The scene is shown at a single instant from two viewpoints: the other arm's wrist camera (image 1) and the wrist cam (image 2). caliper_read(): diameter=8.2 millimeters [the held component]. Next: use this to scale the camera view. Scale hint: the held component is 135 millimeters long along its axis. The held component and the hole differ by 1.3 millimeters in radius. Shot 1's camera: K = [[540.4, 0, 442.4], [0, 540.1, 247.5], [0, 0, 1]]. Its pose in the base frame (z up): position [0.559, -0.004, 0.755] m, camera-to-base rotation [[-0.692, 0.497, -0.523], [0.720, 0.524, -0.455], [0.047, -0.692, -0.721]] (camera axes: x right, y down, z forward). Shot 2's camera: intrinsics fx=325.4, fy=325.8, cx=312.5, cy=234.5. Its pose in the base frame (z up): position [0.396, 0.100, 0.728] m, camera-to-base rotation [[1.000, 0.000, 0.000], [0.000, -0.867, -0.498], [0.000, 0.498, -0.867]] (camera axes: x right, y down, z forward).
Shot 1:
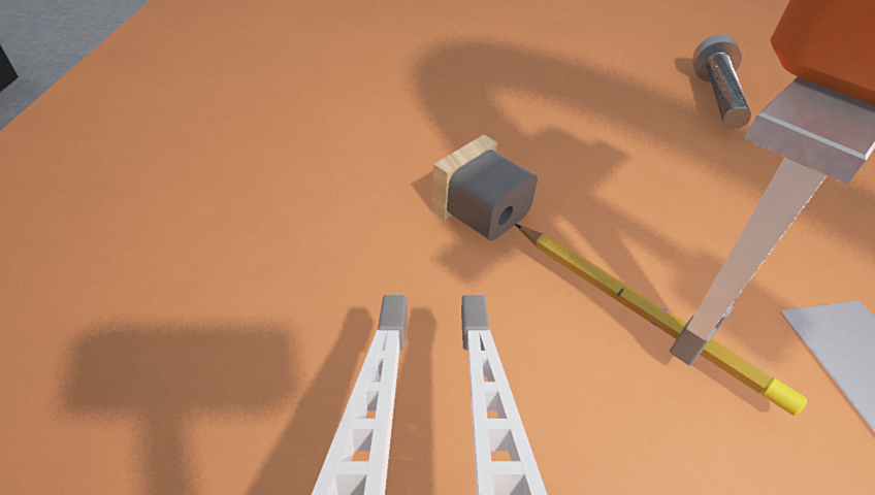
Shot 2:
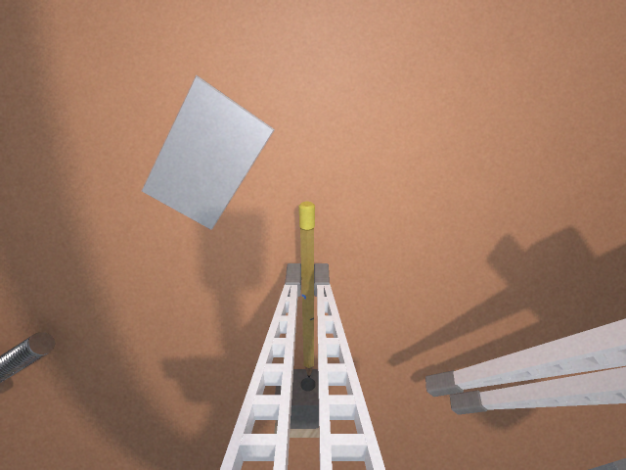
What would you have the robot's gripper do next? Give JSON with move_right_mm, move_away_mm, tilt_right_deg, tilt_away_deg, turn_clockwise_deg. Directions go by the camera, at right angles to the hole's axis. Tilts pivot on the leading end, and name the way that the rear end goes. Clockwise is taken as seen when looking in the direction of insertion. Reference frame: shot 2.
{"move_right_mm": -0.8, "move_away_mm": -0.6, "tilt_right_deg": 0, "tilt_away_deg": 0, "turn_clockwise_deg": 0}
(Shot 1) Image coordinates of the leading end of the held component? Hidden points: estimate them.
[515, 224]
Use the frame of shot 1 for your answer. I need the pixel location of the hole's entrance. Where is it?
[505, 215]
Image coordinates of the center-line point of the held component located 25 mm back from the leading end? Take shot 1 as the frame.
[557, 251]
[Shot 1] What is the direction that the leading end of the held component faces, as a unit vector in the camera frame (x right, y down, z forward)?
[-0.72, -0.52, 0.45]
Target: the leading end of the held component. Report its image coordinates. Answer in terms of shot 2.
[309, 377]
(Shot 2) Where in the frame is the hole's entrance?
[308, 384]
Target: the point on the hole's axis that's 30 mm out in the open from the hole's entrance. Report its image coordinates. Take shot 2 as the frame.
[307, 355]
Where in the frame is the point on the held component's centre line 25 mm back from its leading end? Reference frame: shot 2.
[308, 353]
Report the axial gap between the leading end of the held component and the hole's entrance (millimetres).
6.6 mm
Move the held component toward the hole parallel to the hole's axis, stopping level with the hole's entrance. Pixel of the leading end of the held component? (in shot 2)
[309, 383]
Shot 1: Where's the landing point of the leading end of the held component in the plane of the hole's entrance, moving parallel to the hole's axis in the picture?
[504, 217]
